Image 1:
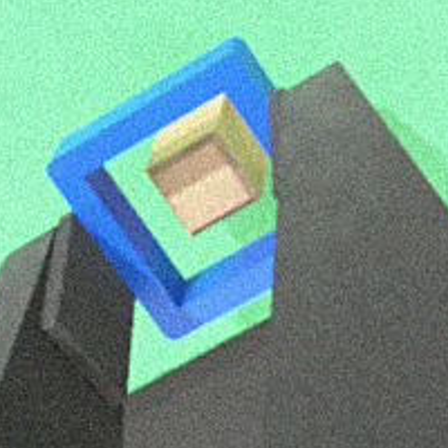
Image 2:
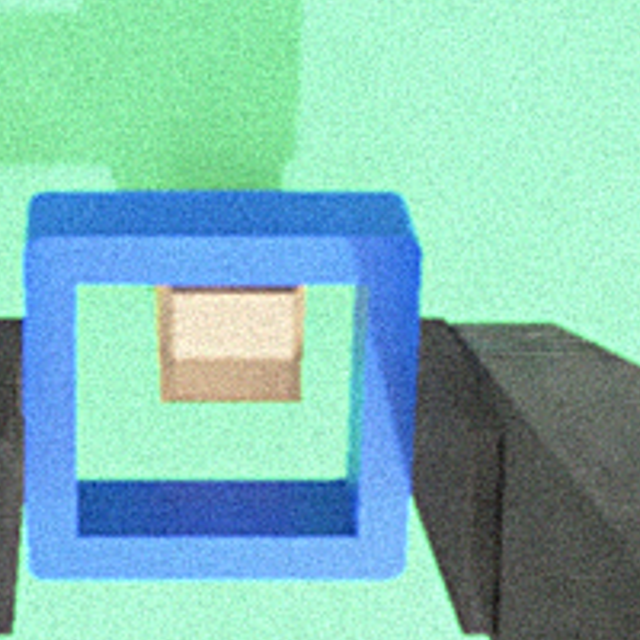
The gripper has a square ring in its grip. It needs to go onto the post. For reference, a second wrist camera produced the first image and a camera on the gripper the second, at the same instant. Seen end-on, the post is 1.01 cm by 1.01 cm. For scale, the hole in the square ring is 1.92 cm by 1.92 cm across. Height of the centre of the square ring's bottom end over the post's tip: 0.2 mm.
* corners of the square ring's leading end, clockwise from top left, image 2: (25, 189), (407, 188), (390, 518), (29, 519)
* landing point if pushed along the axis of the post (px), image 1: (207, 176)
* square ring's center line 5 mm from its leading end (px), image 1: (202, 194)

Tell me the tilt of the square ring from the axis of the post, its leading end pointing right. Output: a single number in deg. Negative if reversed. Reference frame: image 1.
0
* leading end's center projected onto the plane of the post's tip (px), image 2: (213, 357)
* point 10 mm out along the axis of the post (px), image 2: (242, 422)
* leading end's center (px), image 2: (213, 358)

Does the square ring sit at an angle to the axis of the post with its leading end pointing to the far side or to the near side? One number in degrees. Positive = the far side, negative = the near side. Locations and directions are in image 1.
0
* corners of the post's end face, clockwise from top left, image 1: (153, 176), (211, 142), (250, 198), (192, 231)
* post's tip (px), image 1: (201, 187)

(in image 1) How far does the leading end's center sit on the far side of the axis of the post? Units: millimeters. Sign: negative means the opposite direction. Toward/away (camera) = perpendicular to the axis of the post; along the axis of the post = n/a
-2
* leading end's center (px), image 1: (207, 177)
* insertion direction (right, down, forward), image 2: [0.00, -0.32, 0.95]
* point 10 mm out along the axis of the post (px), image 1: (192, 223)
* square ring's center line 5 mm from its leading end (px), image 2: (217, 395)
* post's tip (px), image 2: (233, 346)

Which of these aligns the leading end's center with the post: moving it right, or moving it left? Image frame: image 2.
right

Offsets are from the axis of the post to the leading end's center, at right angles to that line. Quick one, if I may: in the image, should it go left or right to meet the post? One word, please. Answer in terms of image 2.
right
